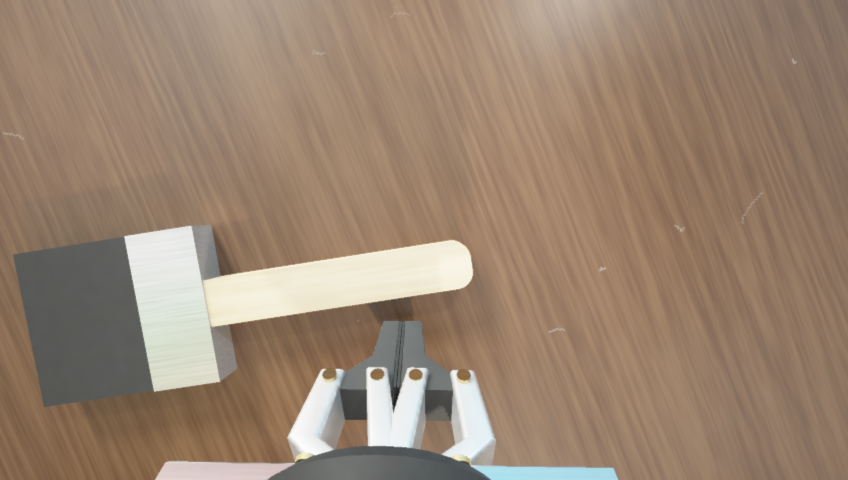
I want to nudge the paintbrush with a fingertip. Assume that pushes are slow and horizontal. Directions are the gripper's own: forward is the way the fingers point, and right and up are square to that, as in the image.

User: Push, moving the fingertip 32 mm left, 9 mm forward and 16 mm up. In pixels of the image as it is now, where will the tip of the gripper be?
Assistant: (321, 289)

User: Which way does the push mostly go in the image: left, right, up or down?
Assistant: left

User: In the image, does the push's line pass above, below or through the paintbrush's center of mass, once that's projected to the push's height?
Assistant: Above it

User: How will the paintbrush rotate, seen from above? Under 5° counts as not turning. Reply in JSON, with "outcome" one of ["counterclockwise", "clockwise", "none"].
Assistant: {"outcome": "counterclockwise"}
